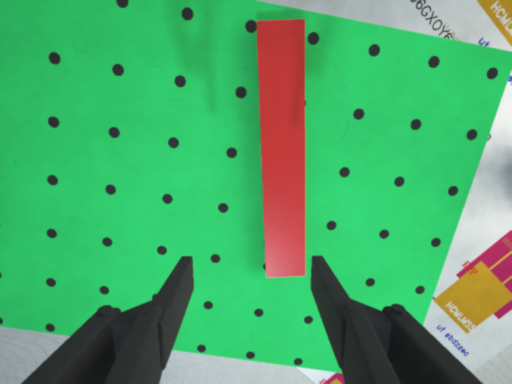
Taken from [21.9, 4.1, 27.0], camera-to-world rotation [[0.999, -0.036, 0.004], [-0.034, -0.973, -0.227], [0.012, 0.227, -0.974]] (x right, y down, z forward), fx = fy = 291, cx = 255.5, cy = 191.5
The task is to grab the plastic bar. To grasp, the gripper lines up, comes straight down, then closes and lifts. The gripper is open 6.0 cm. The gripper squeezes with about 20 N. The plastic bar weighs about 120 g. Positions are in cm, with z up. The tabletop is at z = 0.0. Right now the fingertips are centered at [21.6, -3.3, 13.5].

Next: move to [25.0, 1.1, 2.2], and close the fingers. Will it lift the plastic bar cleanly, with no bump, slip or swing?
No
